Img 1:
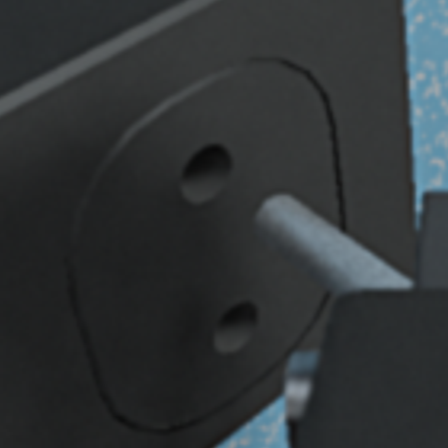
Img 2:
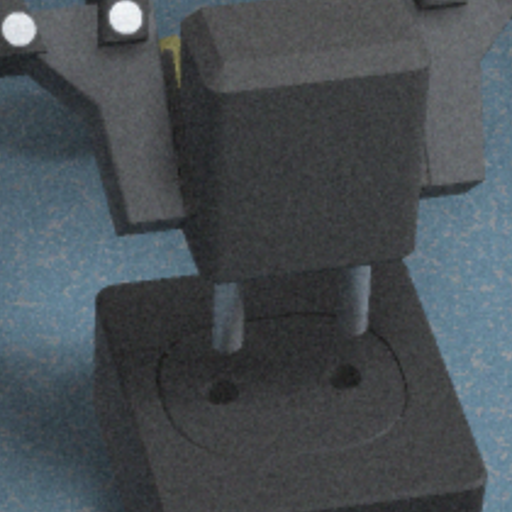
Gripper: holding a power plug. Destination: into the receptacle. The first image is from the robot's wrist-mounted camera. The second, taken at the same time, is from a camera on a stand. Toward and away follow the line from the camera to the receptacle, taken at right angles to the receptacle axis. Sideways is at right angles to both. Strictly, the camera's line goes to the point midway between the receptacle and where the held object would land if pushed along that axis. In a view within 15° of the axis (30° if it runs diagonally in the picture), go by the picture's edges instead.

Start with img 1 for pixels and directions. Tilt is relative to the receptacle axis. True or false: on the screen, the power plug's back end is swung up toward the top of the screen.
False

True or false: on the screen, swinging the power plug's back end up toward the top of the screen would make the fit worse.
False

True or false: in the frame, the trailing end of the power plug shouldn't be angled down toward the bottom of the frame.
True

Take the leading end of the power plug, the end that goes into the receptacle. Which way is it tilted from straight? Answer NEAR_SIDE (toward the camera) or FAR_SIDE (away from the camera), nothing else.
FAR_SIDE

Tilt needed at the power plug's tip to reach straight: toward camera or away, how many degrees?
Toward, 2°

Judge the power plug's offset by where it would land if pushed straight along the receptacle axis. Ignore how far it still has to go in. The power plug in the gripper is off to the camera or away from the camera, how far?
To the camera, 0.9 mm.

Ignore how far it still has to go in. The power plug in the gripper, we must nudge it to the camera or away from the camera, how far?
Away from the camera, 0.9 mm.

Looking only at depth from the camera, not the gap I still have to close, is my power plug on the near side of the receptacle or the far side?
It's on the near side.
